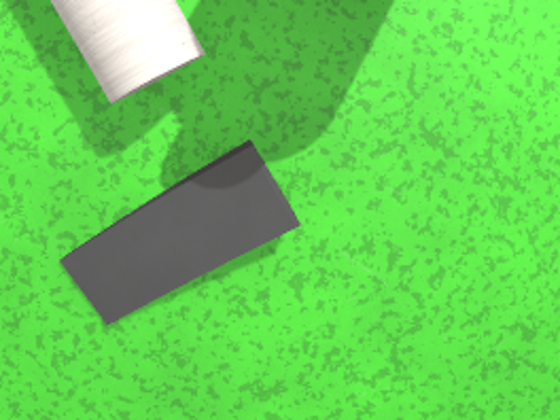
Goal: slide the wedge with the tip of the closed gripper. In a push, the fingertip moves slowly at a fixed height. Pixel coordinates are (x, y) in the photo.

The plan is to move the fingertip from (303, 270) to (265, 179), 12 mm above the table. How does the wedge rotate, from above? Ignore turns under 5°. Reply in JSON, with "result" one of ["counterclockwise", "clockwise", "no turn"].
{"result": "counterclockwise"}
